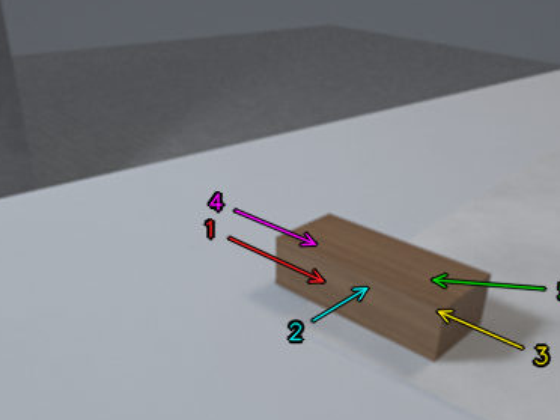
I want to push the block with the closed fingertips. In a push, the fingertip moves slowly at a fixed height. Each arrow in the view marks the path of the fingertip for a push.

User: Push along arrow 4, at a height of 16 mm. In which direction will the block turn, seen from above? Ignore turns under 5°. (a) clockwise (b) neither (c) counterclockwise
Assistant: b
